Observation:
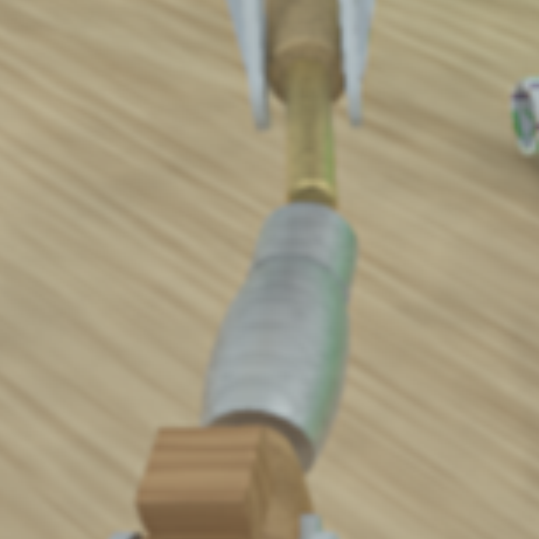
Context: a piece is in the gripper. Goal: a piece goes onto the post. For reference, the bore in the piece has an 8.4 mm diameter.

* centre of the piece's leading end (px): x=309, y=244
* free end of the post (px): x=312, y=204
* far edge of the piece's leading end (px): x=311, y=284
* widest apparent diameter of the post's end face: 44 px
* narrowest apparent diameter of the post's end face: 37 px
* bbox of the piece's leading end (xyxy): [259, 201, 359, 284]
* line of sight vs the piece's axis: 36°
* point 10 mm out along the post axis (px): x=313, y=242
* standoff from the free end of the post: 8.6 mm
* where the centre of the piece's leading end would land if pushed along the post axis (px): x=308, y=211
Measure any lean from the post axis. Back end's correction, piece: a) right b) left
a
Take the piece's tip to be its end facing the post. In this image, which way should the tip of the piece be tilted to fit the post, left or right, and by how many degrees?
Left, 9 degrees
